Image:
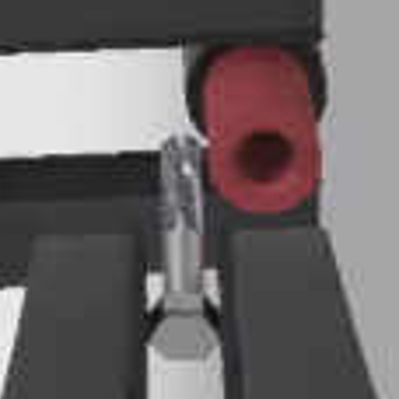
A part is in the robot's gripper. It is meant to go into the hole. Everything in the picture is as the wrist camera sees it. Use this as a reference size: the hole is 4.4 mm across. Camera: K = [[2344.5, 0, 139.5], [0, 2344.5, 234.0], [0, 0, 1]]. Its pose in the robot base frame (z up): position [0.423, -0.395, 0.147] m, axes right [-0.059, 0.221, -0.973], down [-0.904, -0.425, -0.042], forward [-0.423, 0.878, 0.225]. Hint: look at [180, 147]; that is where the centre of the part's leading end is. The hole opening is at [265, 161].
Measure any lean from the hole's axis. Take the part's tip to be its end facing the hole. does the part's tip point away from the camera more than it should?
no
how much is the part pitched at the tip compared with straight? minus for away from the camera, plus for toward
+16°
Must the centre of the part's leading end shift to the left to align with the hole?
No
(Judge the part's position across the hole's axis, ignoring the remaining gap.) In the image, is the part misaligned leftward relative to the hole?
Yes
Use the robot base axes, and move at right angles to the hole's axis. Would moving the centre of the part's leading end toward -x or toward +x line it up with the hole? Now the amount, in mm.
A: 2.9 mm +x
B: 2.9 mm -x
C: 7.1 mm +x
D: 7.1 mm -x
B
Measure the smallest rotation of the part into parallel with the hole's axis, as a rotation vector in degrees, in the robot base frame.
[1, -4, 15]
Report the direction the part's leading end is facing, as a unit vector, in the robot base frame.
[0.27, 0.94, 0.20]
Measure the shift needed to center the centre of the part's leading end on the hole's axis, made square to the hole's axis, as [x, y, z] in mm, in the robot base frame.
[-2.9, 1.4, -6.2]
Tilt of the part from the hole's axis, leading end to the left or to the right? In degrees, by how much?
2 deg right
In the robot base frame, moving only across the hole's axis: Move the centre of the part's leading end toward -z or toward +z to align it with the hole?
-z
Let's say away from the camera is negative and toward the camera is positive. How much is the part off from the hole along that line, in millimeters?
+3.2 mm
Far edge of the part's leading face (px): [182, 163]
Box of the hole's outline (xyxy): [236, 134, 294, 187]
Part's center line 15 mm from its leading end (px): [183, 284]
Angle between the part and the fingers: 17 deg
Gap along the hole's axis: 3.3 mm
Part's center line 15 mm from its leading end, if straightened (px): [185, 234]
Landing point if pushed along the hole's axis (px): [179, 130]
